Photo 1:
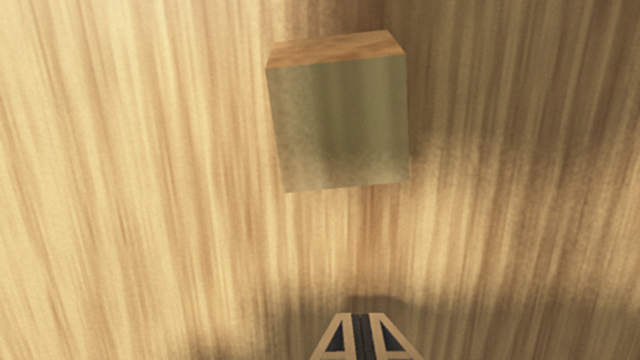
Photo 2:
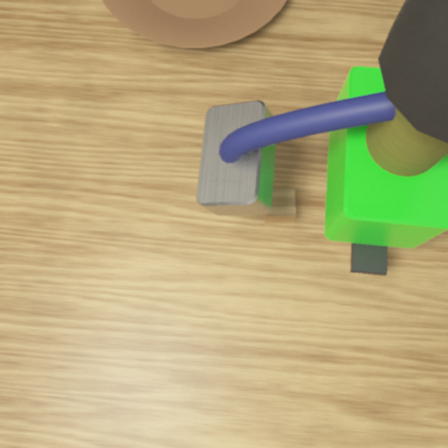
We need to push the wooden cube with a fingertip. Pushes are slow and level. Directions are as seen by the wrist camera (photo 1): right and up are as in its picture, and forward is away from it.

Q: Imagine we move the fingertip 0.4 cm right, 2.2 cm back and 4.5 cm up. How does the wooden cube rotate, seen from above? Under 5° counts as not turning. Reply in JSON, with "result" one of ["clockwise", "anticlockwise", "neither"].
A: {"result": "anticlockwise"}

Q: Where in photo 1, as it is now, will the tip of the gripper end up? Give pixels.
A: (392, 121)
